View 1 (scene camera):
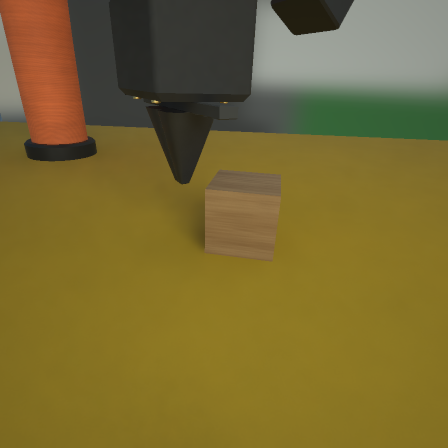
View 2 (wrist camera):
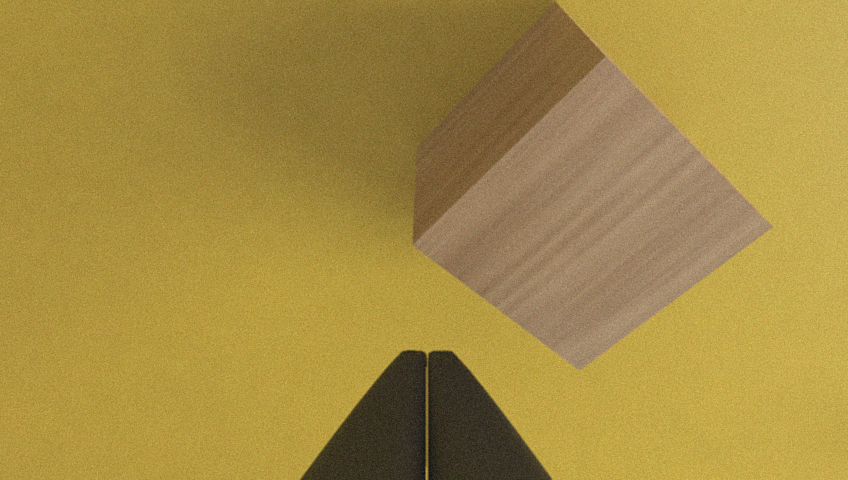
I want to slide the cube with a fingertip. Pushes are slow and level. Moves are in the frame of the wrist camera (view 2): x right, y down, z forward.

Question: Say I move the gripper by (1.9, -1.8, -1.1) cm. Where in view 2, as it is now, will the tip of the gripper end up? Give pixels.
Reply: (526, 274)

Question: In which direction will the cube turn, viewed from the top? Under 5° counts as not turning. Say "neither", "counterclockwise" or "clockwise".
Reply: neither

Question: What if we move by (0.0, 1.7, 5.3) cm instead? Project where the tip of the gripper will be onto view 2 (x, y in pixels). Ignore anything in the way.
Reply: (426, 383)
